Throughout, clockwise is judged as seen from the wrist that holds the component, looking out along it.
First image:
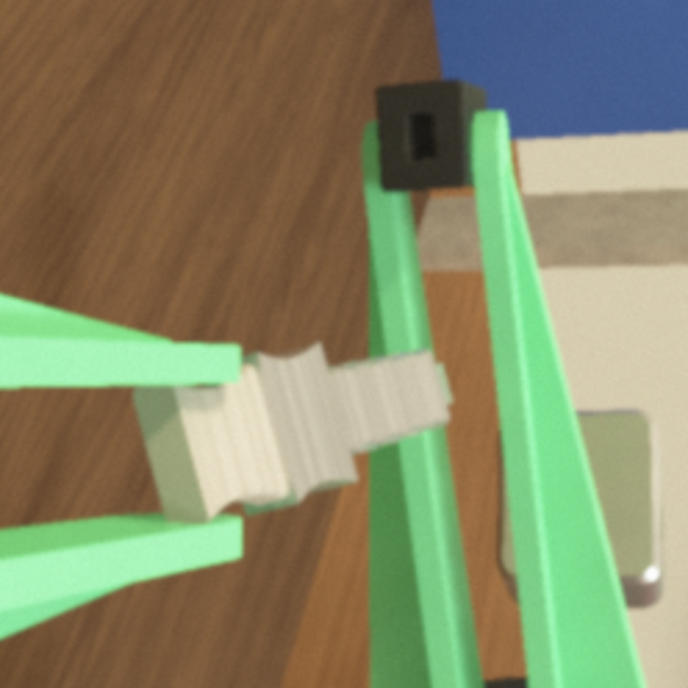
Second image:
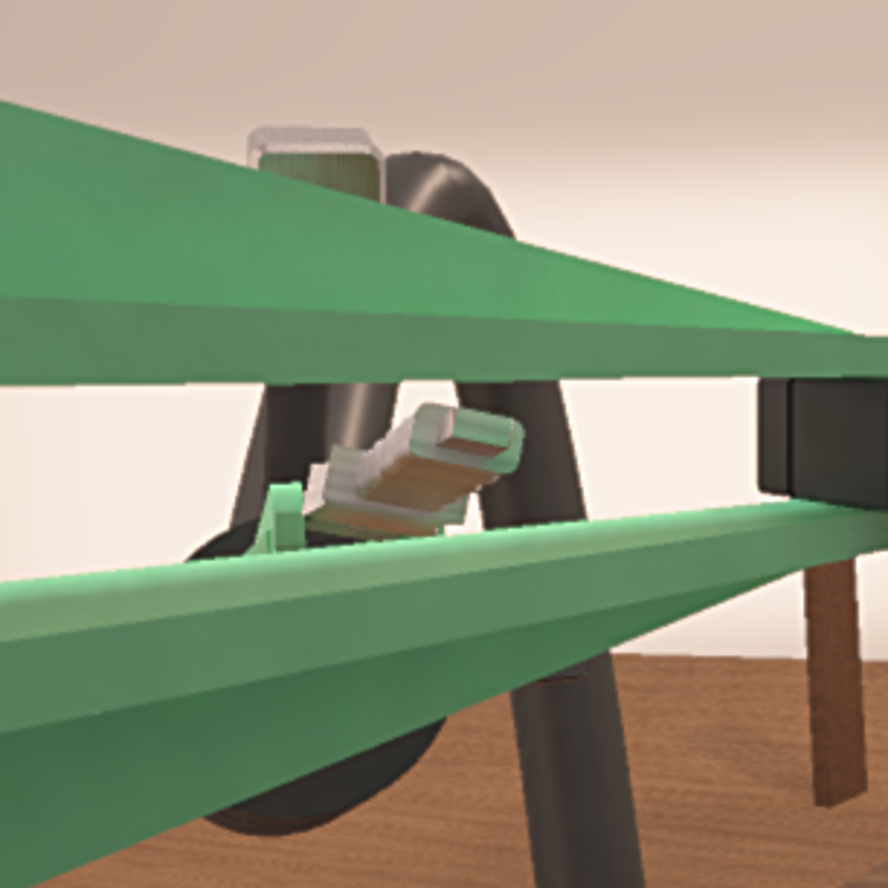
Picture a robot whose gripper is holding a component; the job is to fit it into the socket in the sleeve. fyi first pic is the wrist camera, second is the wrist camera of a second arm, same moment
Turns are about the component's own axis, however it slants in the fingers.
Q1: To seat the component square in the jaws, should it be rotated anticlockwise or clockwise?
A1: clockwise
